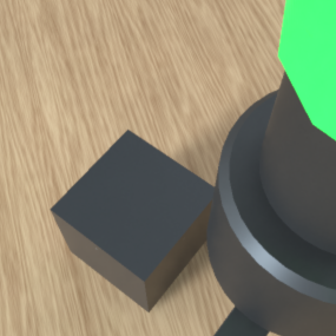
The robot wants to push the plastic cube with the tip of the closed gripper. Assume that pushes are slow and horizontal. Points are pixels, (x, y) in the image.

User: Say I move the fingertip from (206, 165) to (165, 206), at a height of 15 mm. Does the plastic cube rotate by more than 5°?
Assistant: No
